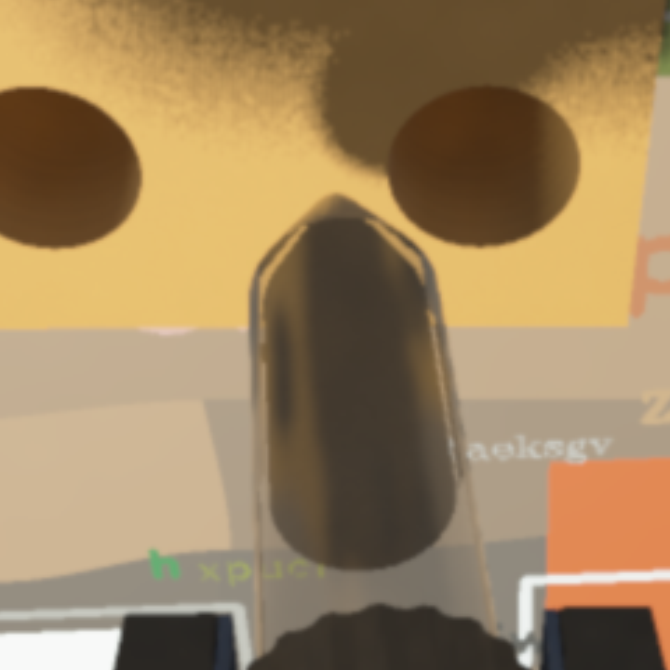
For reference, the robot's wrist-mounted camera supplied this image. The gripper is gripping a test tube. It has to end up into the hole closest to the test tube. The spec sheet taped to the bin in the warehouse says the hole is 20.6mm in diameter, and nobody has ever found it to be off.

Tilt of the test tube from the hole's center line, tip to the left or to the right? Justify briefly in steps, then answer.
Tip at (335, 212)
50 mm back along its center line: (366, 529)
If it were straight, that would be at (330, 575)
The difference has a component of 38.7 px to the right
At about 12.27 px/mm, that's 38.7 / 12.27 = 3.2 mm
Its back end leans asin(3.2 / 50) = 4° that way, so its tip points to the left
So: left
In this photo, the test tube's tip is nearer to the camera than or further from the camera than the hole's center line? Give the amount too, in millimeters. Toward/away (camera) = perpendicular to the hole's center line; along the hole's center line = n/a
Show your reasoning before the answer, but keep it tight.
Tip at (335, 212), hole at (483, 169)
Gap along the axis ≈ 10.2 mm
Pushed straight in, it lands at (336, 154)
Its miss has a component of 20.0 px nearer to the camera
Scale that way ≈ 7.95 px/mm
Offset = 20.0 / 7.95 = 2.5 mm
So: 2.5 mm nearer
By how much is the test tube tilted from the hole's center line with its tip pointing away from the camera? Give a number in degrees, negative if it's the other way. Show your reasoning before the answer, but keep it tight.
If it were straight, the test tube would be seen about 36° from end-on
It's seen about 30° from end-on
Its back end leans 36 - 30 = 6° nearer to the camera, so its tip points further from the camera
So: +6
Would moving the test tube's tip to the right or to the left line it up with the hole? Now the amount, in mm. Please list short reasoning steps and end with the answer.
Tip at (335, 212), hole at (483, 169)
Gap along the axis ≈ 10.2 mm
Pushed straight in, it lands at (336, 154)
Its miss has a component of 146.4 px to the left
Scale that way ≈ 9.49 px/mm
Offset = 146.4 / 9.49 = 15.4 mm
So: 15.4 mm right
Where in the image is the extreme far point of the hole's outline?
(483, 247)
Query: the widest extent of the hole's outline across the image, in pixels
194
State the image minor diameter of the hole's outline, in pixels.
161
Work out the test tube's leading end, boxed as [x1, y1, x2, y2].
[313, 193, 358, 232]
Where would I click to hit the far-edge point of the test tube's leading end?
(337, 232)
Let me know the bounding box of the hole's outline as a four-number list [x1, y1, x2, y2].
[387, 86, 580, 247]
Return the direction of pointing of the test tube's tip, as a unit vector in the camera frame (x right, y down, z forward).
[-0.08, -0.63, 0.77]
